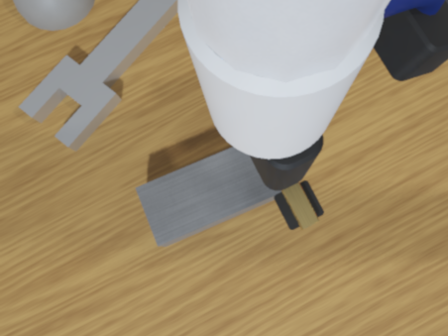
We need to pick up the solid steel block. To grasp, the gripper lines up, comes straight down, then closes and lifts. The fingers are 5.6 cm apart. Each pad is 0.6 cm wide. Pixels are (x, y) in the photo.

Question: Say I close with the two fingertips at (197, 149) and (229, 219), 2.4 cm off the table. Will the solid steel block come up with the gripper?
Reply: Yes
